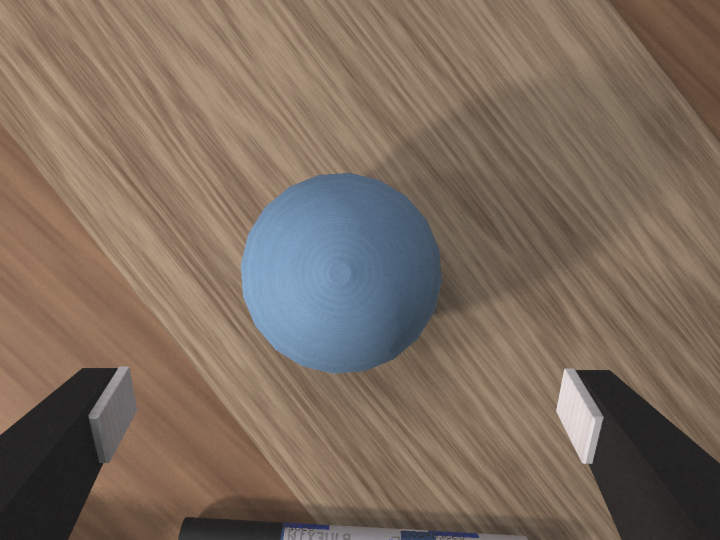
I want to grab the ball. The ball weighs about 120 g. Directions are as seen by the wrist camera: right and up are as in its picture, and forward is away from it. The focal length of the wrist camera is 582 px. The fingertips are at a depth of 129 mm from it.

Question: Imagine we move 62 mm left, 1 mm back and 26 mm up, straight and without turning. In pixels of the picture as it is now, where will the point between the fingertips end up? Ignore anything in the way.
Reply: [65, 271]

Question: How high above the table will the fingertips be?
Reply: 117 mm

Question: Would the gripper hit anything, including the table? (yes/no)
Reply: no

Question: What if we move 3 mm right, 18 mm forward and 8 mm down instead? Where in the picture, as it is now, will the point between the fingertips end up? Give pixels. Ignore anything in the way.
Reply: [361, 406]

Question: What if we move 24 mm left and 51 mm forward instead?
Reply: [274, 355]

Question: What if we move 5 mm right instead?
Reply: [370, 388]

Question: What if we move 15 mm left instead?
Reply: [282, 388]
